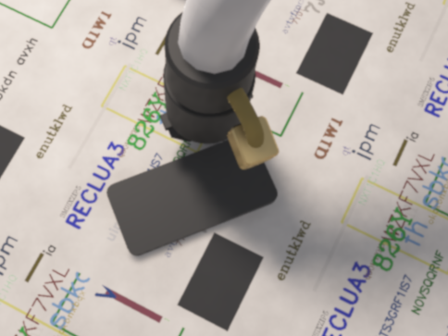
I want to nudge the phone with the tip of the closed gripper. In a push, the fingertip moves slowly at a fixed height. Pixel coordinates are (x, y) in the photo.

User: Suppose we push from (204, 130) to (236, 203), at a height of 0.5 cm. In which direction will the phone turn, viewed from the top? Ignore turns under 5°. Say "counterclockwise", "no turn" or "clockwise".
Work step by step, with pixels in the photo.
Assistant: In the photo, it goes mostly down.
The center of mass is at (191, 194).
The push's line passes right of the center of mass.
Pushing down, right of the center of mass, turns it clockwise.
Answer: clockwise
